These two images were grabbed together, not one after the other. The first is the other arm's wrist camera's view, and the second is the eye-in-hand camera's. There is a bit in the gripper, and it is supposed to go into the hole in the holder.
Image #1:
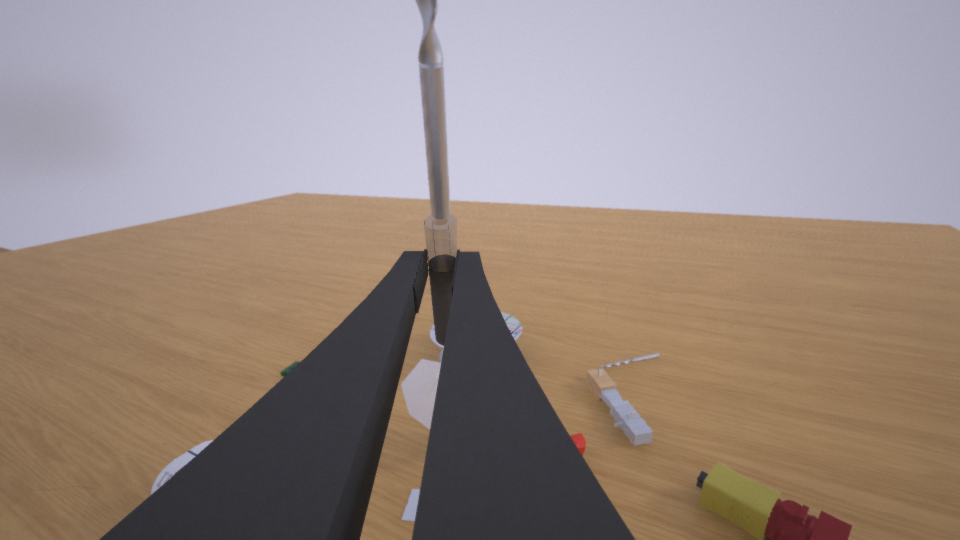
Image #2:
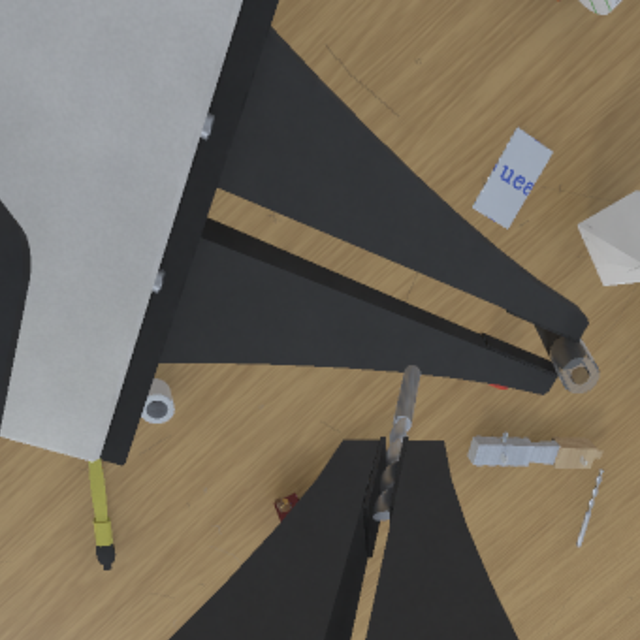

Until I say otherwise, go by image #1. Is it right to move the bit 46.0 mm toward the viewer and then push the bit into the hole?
No. That move goes the wrong way. Swing the bit's back end 7 degrees away from the viewer, pivoting on its leading end. Move the bit 46.0 mm away from the viewer. Then guide it straight in.

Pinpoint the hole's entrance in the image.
[440, 221]

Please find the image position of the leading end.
[440, 215]

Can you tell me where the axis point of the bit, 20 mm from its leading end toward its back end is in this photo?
[433, 107]

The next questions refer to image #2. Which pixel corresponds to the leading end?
[412, 372]

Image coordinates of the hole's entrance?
[580, 375]

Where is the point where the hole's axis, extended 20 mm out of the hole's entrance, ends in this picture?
[598, 409]

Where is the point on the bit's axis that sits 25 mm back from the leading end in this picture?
[402, 421]

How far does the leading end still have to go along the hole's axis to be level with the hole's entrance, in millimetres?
27.8 mm

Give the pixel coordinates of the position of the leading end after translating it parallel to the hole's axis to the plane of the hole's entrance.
[407, 326]

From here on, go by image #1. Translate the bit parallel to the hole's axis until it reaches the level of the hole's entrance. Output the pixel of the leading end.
[449, 325]

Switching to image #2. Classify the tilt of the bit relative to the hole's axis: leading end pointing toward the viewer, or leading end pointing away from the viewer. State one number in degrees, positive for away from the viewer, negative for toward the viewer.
4

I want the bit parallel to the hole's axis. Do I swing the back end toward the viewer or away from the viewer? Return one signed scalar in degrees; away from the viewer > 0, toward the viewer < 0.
4

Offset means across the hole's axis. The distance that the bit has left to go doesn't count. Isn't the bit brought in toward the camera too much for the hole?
Yes

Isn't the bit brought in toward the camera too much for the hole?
Yes
